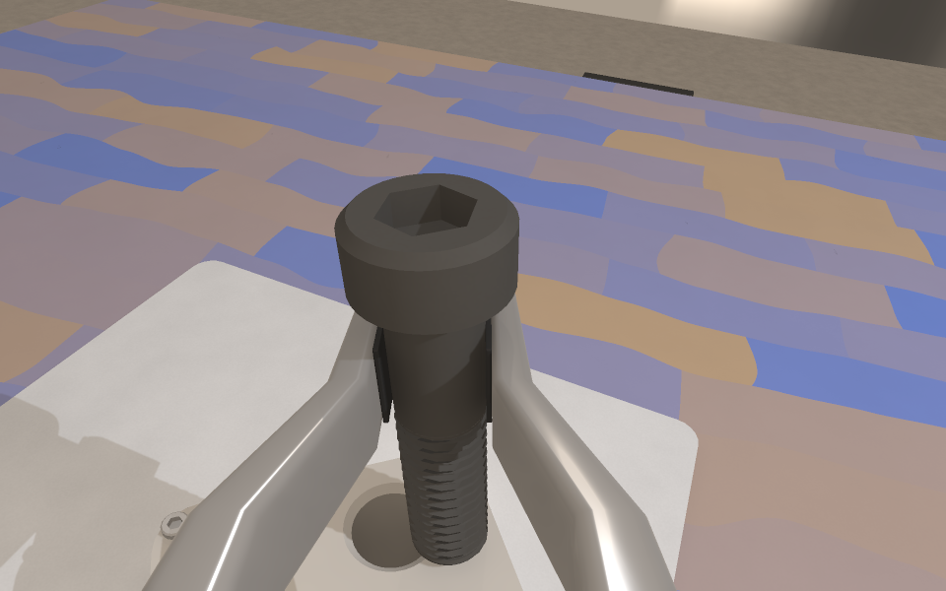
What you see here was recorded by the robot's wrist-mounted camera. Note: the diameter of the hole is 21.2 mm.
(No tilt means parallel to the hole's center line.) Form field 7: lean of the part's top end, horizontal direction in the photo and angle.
Left, 5.0°
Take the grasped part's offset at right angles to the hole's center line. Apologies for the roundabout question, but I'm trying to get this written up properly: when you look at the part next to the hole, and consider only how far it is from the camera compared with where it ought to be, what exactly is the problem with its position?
It's too close to the camera
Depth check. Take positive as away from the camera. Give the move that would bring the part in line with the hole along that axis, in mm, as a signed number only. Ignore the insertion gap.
+2.9
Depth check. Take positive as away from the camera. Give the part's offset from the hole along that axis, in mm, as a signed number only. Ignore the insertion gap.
-2.9
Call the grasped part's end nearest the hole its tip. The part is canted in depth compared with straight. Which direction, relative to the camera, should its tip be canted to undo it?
Away from the camera
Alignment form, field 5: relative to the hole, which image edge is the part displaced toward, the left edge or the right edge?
Right edge
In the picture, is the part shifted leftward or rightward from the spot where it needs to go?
It's shifted rightward.
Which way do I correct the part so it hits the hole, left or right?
left
